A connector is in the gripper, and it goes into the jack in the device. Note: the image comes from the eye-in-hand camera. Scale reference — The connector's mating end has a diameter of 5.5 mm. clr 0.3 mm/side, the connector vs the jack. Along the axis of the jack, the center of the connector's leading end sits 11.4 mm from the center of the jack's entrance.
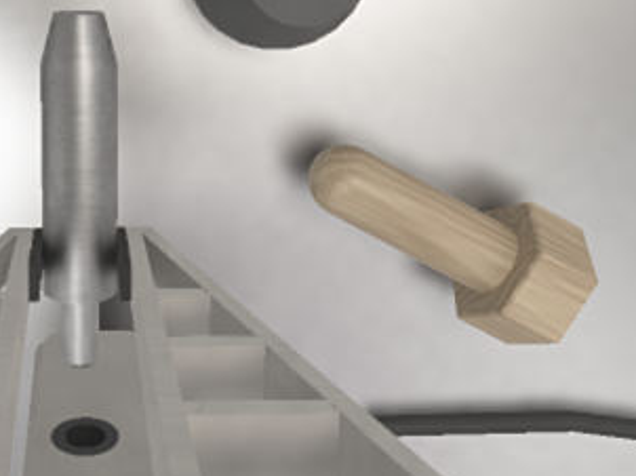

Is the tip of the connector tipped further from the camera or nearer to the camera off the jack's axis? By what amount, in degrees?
0 degrees

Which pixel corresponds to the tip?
(80, 361)

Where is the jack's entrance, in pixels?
(85, 436)

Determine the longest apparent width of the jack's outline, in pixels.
42 px

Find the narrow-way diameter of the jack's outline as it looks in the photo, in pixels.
24 px

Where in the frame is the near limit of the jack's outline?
(85, 448)

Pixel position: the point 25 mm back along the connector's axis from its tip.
(79, 194)

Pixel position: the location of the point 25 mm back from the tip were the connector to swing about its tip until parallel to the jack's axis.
(79, 194)

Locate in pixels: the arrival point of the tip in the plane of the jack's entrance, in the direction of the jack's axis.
(80, 433)
